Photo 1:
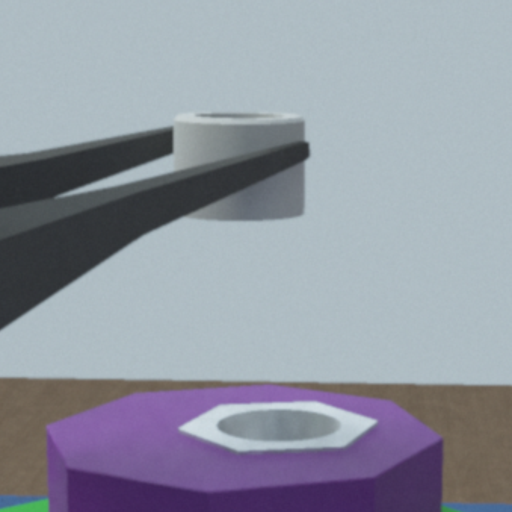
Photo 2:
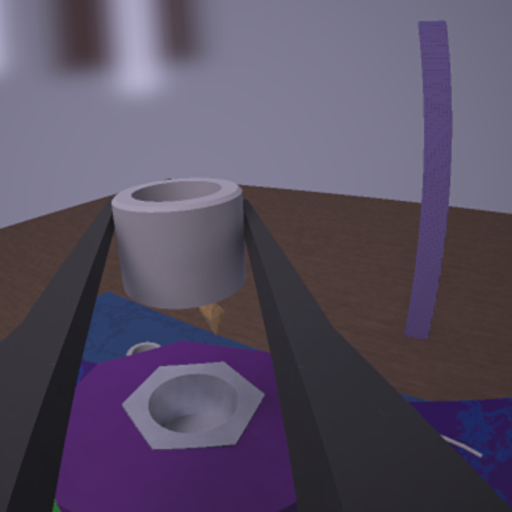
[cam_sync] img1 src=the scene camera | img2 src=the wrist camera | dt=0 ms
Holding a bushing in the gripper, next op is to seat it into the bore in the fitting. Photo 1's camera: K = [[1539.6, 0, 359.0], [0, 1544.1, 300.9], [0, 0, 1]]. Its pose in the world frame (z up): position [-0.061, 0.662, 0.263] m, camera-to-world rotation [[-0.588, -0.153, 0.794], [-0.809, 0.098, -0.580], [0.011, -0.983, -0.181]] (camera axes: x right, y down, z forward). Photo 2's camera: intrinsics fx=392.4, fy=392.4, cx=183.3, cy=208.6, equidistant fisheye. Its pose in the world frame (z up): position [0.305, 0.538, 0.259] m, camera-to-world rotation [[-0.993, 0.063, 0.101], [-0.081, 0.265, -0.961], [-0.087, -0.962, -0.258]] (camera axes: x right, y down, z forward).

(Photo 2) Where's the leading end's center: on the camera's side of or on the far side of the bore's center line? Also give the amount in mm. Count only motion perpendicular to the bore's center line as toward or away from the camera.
16.3 mm to the camera's side
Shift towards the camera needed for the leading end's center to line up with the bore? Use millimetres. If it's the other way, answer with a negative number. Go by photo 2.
-16.3
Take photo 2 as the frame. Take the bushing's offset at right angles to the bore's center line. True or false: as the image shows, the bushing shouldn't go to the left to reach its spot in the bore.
False
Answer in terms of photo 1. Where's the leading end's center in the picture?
(239, 212)
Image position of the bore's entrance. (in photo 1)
(279, 424)
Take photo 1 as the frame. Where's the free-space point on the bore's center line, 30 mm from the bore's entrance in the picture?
(279, 328)
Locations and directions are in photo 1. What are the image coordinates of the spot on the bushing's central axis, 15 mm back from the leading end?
(239, 160)
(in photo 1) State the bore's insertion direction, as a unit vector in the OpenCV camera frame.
[-0.01, 0.98, 0.18]
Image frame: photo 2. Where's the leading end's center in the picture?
(184, 278)
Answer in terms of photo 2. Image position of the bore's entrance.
(192, 401)
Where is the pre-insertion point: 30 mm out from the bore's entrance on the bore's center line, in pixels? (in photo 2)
(186, 345)
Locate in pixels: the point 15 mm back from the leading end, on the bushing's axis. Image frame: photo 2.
(180, 232)
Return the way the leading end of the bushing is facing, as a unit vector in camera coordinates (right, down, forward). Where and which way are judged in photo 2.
[0.09, 0.96, 0.26]
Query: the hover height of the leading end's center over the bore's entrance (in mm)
66.4
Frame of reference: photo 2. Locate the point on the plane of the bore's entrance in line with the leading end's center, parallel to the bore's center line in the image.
(199, 427)
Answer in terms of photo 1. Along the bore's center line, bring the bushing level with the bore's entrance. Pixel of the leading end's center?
(240, 435)
